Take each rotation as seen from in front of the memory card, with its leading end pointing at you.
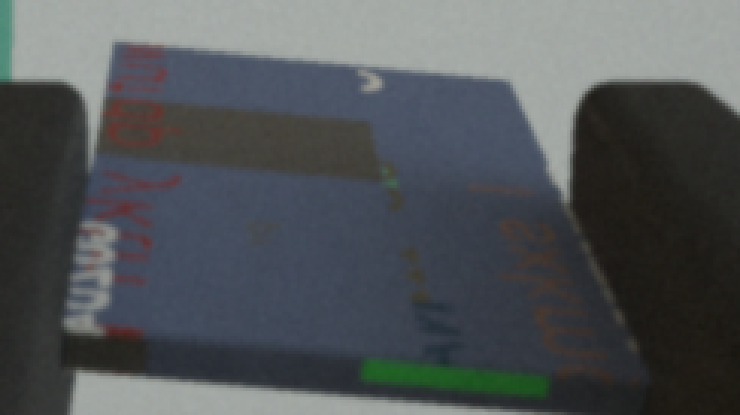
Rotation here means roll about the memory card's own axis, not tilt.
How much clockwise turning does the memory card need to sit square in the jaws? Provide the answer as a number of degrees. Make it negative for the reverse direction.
6
